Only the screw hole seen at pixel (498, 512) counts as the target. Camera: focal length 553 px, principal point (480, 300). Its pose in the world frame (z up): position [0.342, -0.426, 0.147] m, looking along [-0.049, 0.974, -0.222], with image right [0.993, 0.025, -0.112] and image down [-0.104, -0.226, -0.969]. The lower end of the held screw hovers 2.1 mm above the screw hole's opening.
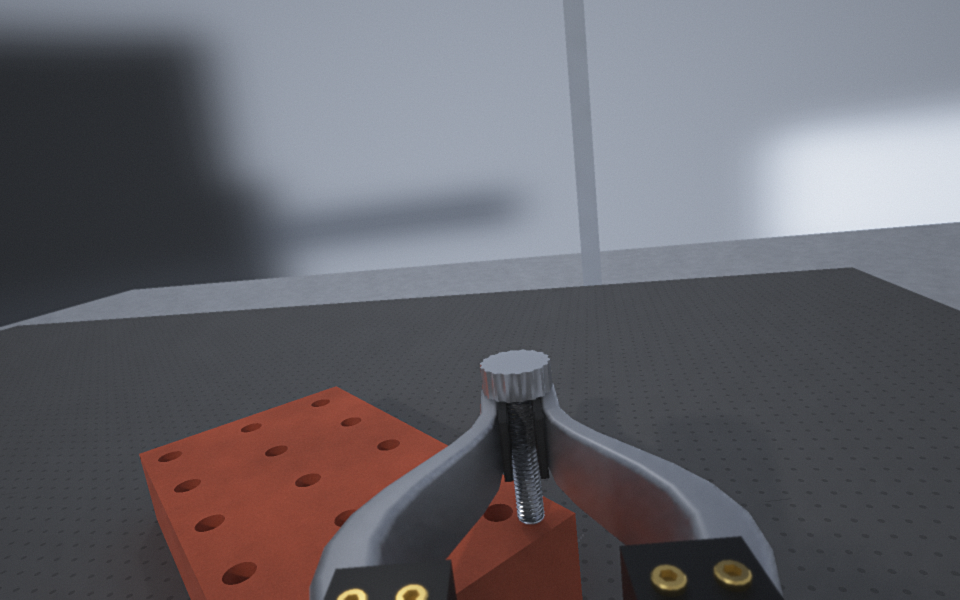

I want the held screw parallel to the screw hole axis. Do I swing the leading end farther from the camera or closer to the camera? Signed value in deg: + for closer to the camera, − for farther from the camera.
0
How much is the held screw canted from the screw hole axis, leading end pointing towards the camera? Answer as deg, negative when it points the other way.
0
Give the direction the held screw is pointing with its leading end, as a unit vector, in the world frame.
[0.00, 0.00, -1.00]
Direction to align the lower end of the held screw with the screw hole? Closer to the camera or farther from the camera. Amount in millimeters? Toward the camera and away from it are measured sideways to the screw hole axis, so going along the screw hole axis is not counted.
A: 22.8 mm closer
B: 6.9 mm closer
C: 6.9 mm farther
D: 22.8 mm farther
C
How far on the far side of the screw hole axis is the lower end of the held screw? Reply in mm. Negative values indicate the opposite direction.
-6.9
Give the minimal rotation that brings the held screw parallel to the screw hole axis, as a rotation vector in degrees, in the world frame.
[0, 0, 0]
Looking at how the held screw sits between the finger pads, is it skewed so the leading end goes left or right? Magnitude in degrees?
0°
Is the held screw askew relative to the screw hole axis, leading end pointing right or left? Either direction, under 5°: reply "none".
none
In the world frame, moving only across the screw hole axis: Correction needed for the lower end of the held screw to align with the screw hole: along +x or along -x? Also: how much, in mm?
9.9 mm -x
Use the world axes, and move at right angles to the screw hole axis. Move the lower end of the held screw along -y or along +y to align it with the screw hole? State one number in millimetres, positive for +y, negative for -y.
+6.6
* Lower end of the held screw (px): (531, 516)
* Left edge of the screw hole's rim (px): (483, 514)
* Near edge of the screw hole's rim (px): (498, 521)
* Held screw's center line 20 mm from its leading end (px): (524, 454)
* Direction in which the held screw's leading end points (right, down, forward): [0.11, 0.97, 0.22]
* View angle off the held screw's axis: 55°
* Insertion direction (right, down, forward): [0.11, 0.97, 0.22]
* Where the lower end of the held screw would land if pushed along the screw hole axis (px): (531, 523)
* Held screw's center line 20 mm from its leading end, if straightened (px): (524, 454)
